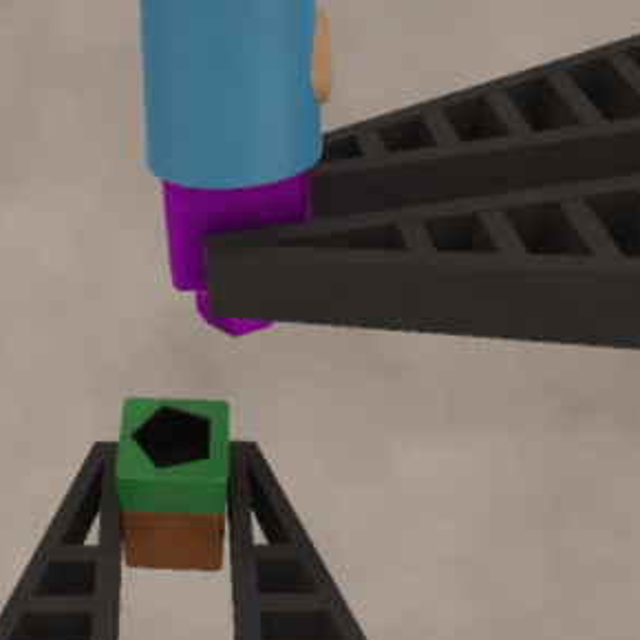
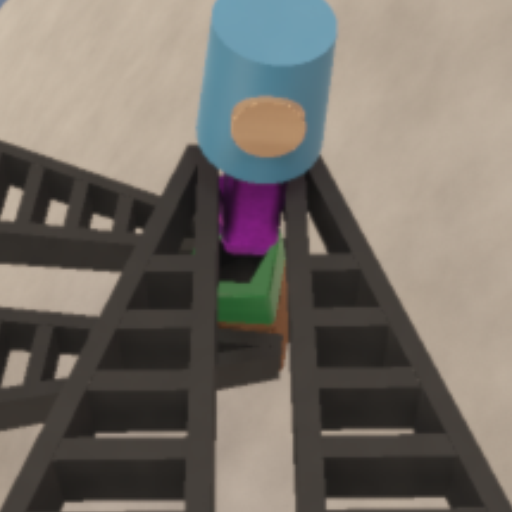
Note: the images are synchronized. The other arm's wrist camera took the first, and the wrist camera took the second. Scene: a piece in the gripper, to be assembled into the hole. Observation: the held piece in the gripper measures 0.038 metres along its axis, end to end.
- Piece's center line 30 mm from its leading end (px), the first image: [230, 60]
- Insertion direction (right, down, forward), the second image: [0.12, 0.61, 0.78]
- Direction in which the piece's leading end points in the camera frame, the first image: [0.07, 0.72, 0.69]
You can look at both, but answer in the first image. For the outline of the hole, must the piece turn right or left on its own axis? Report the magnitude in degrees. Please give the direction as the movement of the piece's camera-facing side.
Left, 9 deg
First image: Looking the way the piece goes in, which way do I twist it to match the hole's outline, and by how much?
Clockwise, 9°
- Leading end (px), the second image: [245, 235]
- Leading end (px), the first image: [240, 319]
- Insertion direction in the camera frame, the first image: [0.00, 0.56, 0.83]
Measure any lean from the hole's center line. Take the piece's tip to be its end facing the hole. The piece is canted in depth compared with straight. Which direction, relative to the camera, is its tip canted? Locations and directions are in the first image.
Toward the camera
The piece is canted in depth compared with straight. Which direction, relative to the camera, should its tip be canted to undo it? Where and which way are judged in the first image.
Away from the camera
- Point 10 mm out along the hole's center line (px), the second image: [224, 219]
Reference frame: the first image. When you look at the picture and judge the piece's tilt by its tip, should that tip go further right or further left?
The tip should go further left.
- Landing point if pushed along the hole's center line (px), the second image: [258, 300]
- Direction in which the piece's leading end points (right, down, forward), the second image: [-0.09, 0.65, 0.75]
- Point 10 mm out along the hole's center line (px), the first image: [173, 385]
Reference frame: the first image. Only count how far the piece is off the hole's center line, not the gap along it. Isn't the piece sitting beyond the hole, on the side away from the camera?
Yes
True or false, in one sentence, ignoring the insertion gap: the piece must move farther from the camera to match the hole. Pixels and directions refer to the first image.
False, it must not move farther from the camera.
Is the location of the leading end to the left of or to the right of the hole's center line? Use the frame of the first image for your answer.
Right
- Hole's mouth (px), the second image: [232, 258]
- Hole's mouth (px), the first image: [174, 436]
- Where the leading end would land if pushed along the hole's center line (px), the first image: [235, 407]
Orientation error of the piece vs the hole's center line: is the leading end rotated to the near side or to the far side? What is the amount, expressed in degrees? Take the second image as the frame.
Near side, 1 deg
